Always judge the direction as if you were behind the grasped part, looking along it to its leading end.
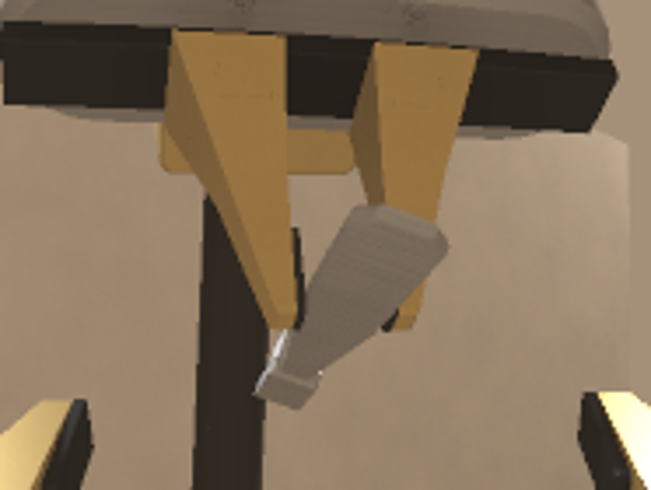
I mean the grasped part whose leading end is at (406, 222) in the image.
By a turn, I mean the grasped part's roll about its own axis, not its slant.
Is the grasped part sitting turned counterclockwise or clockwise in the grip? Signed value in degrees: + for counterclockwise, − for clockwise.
+20
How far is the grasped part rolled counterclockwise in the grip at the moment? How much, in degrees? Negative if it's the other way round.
+20
